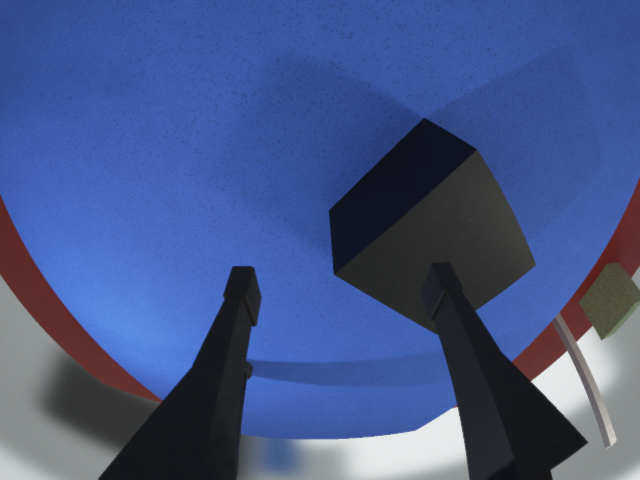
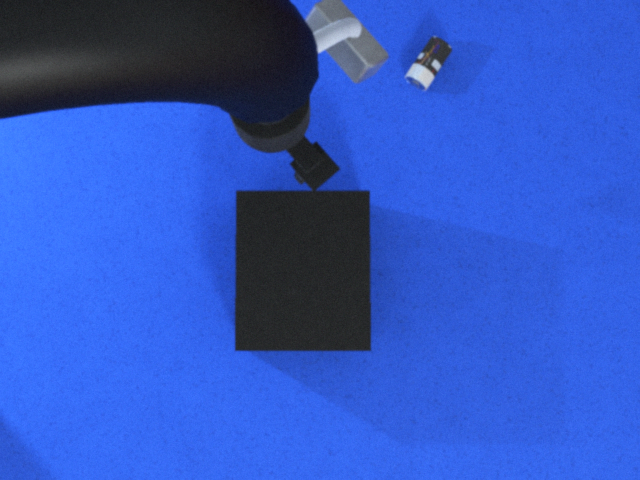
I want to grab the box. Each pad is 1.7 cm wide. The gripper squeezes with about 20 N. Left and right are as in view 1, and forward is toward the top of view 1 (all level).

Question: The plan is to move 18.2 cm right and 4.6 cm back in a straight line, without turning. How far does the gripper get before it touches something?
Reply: All the way
